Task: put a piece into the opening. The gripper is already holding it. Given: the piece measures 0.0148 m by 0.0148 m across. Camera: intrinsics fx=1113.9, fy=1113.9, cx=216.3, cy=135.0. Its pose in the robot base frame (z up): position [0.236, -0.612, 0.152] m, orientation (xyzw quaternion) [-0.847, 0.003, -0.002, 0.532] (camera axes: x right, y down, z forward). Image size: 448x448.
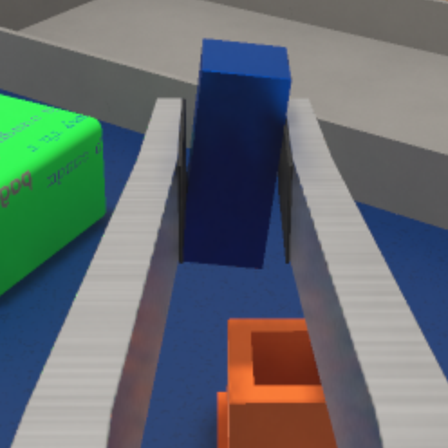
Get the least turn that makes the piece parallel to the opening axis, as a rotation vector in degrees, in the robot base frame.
[0, -7, 0]

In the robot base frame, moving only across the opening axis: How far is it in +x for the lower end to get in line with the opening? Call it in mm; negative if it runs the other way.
14

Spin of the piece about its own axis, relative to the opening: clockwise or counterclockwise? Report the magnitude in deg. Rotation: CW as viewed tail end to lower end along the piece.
0 degrees

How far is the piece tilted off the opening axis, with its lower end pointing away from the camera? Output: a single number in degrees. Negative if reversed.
-1

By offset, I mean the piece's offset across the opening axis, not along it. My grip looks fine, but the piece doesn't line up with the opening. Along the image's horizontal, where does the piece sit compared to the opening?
To the left of it.

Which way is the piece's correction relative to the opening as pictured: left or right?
Right

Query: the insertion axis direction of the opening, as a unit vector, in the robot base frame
[0.00, 0.00, -1.00]

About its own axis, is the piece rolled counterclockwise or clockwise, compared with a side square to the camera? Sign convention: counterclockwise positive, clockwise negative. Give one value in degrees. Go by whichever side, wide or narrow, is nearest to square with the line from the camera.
4

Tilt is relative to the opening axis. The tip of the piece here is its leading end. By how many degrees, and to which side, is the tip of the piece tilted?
6° to the left

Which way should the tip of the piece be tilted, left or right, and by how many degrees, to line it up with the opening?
Right, 6 degrees

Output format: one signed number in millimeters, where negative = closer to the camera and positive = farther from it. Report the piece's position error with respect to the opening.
3

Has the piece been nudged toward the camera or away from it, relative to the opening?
Away from it
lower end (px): [220, 244]
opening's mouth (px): [296, 357]
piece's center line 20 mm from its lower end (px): [233, 147]
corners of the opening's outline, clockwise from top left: [250, 331], [335, 330], [345, 385], [253, 385]
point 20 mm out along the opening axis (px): [299, 267]
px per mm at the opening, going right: 5.3
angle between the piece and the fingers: 90 degrees
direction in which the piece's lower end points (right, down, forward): [-0.11, 0.90, 0.43]
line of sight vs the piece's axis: 59 degrees
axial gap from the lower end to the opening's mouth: 23 mm
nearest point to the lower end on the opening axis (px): [300, 255]
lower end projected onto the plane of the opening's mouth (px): [220, 345]
